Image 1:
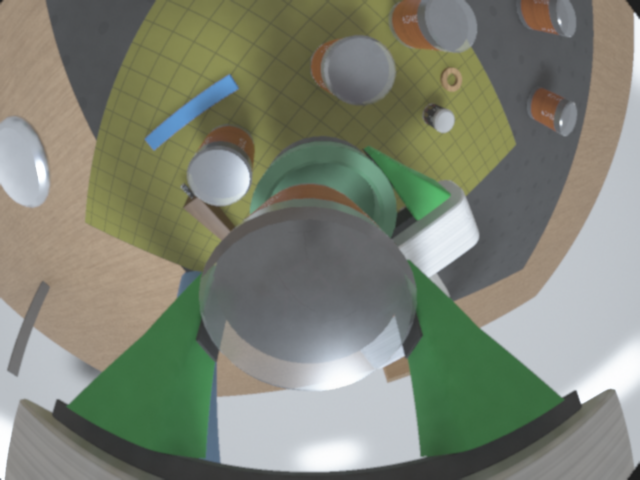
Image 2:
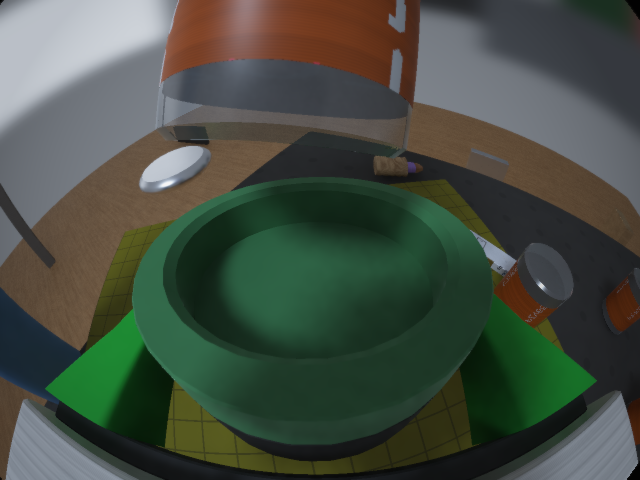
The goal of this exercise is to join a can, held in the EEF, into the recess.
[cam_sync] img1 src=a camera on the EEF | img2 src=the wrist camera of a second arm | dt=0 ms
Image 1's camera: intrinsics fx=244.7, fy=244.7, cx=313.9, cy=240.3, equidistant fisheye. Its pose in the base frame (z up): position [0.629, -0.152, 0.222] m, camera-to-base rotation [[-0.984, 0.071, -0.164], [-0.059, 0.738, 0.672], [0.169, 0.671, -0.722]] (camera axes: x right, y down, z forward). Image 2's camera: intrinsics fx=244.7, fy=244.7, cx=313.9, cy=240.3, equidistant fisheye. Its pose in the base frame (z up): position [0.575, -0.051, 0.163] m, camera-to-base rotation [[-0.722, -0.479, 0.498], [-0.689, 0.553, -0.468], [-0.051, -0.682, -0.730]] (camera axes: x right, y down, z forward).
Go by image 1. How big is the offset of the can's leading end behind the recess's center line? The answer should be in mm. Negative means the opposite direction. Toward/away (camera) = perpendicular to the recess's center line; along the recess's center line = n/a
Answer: 0

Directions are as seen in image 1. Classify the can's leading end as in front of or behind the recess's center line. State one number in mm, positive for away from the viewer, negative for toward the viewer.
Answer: 0

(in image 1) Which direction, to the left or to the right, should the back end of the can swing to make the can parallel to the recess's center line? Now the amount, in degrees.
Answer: 0 deg

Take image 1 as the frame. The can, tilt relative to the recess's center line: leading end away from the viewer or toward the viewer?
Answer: Away
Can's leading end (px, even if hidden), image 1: (309, 238)
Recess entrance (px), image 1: (324, 220)
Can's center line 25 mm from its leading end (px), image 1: (309, 259)
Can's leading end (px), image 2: (280, 142)
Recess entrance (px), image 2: (309, 229)
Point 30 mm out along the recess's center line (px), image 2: (302, 80)
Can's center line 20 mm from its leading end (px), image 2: (292, 52)
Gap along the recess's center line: 18 mm
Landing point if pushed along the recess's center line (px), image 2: (287, 219)
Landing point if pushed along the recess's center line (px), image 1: (310, 220)

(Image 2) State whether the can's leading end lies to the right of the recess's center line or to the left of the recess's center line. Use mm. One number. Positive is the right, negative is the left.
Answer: -5

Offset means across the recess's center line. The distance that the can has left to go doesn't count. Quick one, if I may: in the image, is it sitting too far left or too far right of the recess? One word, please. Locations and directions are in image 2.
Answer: left
